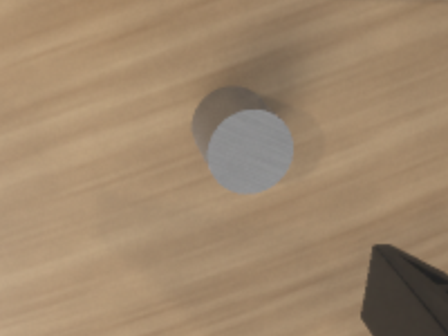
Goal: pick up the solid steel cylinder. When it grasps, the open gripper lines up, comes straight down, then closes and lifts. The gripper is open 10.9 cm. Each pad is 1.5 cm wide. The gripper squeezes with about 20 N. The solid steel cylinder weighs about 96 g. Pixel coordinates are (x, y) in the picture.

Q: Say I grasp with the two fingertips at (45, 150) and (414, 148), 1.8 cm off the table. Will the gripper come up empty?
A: No.
